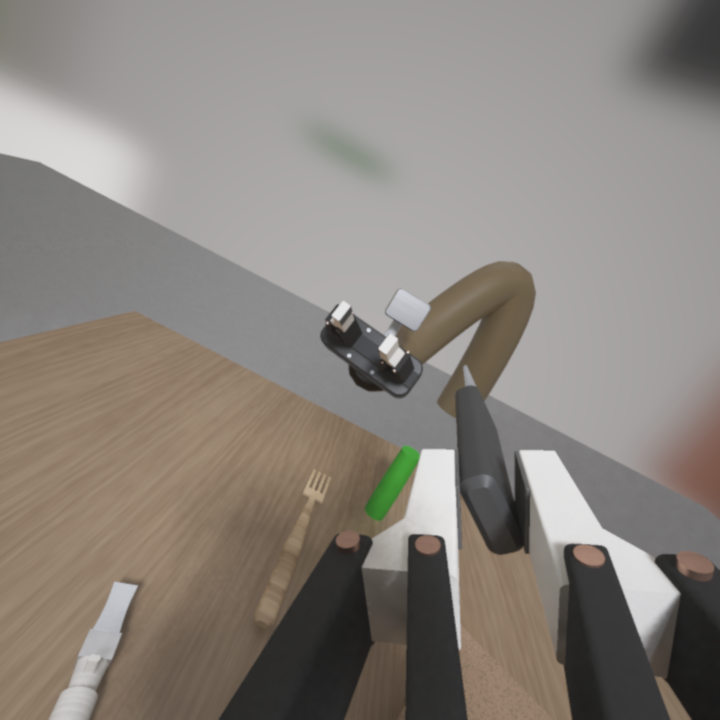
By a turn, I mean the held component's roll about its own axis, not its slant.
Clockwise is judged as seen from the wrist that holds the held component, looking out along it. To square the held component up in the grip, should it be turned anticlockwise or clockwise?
clockwise

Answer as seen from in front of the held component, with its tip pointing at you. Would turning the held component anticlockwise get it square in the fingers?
yes

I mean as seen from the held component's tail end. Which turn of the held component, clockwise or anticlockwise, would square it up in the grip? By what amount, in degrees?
clockwise, 21°

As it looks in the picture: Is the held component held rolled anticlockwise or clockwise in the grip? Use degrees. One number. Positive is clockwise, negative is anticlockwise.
-21
